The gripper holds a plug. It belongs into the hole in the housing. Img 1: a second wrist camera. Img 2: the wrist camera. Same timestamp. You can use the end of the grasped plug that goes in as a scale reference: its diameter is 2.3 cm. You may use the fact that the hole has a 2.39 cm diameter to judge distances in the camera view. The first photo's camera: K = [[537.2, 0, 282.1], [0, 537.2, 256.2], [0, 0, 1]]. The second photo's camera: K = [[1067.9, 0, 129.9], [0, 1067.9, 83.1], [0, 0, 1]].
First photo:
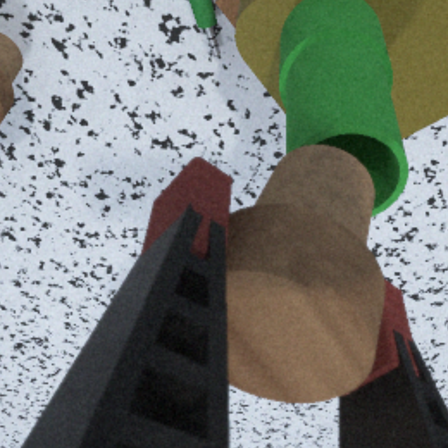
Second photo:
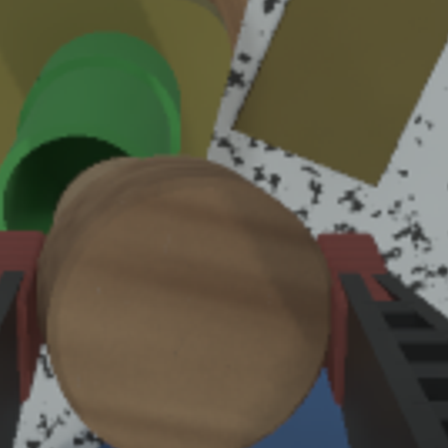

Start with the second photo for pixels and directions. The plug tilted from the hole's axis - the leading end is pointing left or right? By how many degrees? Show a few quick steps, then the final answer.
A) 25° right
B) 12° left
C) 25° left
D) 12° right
Leading end at (126, 230)
30 mm back along its center line: (173, 293)
If it were straight, that would be at (113, 322)
The difference has a component of 52.5 px right
At about 8.48 px/mm, that's 52.5 / 8.48 = 6.2 mm
Its tail end leans asin(6.2 / 30) = 12° that way, so its leading end points left
Answer: B

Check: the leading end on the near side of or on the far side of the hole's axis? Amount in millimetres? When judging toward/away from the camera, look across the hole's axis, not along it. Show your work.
The second photo: leading end at (126, 230), hole at (78, 209)
The first photo: leading end at (322, 191), hole at (346, 178)
Let g be the gap along the axis, d the offset away from the second photo's camera, and s the offset to the right in the second photo
s ≈ 7.6 mm
In the second photo it looks 1.1 mm out along the axis: 0.35 g + 0.93 d - 0.06 s = 1.1
In the first photo it looks 1.9 mm out along the axis: 0.63 g - 0.35 d - 0.7 s = 1.9
Solving: g = 10.2 mm, d = -2.2 mm
Answer: Near side, 2.2 mm

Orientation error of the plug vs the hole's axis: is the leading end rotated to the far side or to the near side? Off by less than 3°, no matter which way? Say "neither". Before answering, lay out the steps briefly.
Leading end at (126, 230)
30 mm back along its center line: (173, 293)
If it were straight, that would be at (113, 322)
The difference has a component of 36.4 px to the near side
At about 7.86 px/mm, that's 36.4 / 7.86 = 4.6 mm
Its tail end leans asin(4.6 / 30) = 9° that way, so its leading end points to the far side
Answer: Far side

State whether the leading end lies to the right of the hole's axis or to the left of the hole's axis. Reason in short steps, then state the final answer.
Leading end at (126, 230), hole at (78, 209)
Gap along the axis ≈ 10.3 mm
Pushed straight in, it lands at (129, 206)
Its miss has a component of 49.1 px right
Scale that way ≈ 6.46 px/mm
Offset = 49.1 / 6.46 = 7.6 mm
Answer: Right
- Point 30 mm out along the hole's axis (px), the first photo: (358, 278)
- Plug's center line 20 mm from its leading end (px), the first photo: (299, 253)
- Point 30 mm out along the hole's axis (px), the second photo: (57, 289)
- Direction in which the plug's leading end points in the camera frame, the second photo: [-0.19, -0.11, 0.98]
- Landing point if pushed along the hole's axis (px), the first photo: (320, 160)
